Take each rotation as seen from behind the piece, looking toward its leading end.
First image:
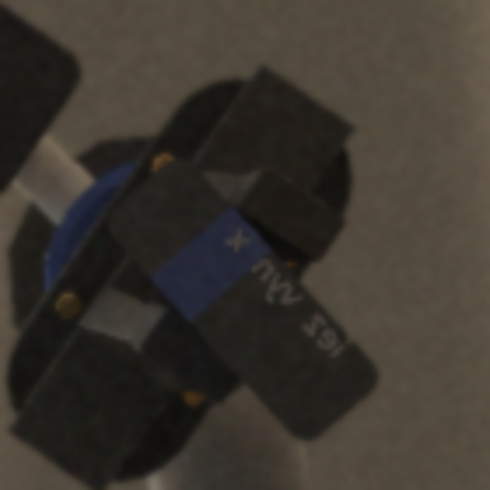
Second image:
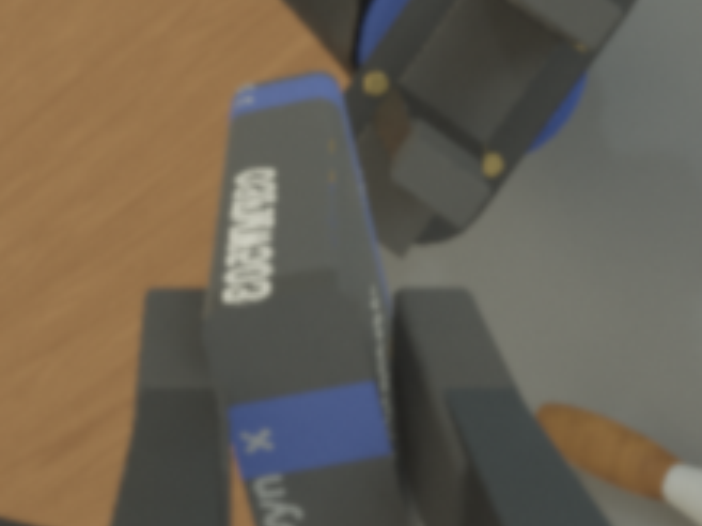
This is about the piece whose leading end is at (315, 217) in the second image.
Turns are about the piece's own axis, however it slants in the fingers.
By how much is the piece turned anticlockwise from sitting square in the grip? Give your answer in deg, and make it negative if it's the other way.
14

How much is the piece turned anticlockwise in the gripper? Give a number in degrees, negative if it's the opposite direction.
14
